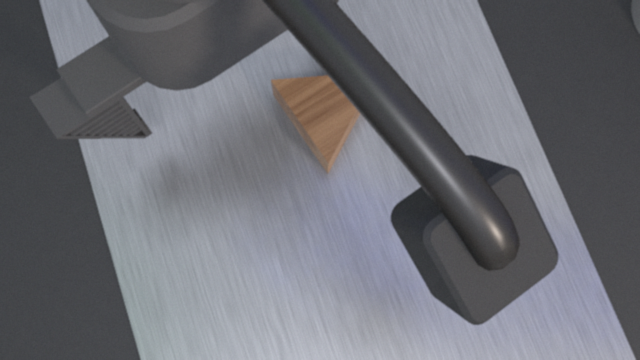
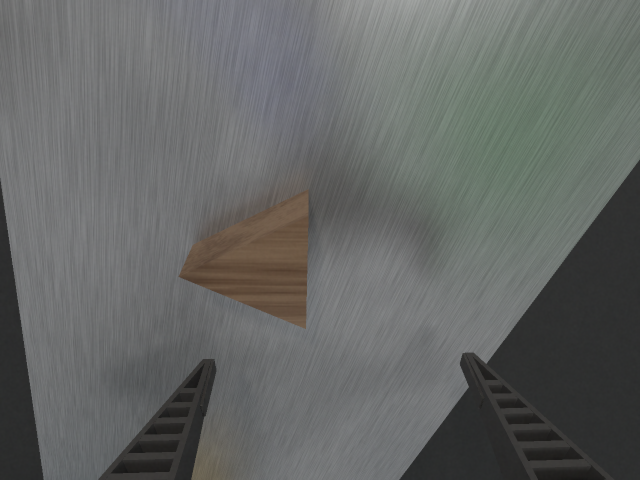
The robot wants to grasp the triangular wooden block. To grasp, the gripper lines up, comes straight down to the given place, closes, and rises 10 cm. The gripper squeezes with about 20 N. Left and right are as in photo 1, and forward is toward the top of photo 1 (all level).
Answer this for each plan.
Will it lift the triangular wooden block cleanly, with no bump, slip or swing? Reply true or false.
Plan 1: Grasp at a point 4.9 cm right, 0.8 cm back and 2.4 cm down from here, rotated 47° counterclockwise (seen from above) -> true
